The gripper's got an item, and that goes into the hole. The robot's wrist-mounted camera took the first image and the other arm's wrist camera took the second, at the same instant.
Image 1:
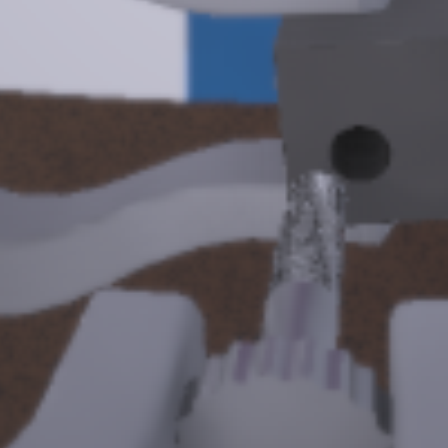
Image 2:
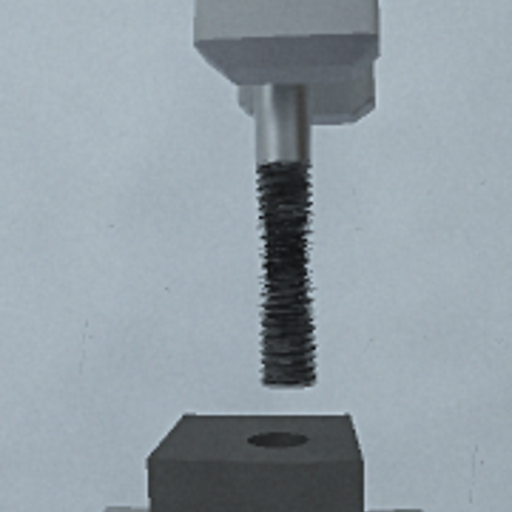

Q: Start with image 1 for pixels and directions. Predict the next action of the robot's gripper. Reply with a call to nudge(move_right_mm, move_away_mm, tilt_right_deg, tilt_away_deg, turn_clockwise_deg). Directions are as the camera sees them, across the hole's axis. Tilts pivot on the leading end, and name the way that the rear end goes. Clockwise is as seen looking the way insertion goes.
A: nudge(4.1, -2.1, 0, 1, 0)
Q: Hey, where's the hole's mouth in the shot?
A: (360, 154)
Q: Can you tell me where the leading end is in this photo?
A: (316, 197)
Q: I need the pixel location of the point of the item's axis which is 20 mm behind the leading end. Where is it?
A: (304, 296)
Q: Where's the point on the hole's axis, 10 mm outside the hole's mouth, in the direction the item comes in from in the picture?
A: (358, 194)
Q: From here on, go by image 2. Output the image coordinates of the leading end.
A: (289, 383)
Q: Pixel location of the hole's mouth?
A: (277, 439)
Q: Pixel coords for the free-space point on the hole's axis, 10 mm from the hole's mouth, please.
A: (276, 350)
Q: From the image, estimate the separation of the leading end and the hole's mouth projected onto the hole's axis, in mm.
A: 7.1 mm
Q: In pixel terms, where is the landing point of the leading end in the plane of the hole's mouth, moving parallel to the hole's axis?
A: (290, 450)
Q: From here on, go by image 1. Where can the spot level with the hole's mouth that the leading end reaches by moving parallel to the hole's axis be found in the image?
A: (320, 168)
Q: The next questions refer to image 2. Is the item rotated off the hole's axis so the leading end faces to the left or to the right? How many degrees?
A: right, 1°
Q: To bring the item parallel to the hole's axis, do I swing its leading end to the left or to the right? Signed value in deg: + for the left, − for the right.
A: 1
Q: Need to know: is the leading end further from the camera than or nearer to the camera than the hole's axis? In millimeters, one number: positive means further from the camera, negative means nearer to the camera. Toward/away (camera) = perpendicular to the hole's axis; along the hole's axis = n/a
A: -4.4
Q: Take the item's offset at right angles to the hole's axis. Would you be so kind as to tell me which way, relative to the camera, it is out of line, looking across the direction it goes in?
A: Toward the camera
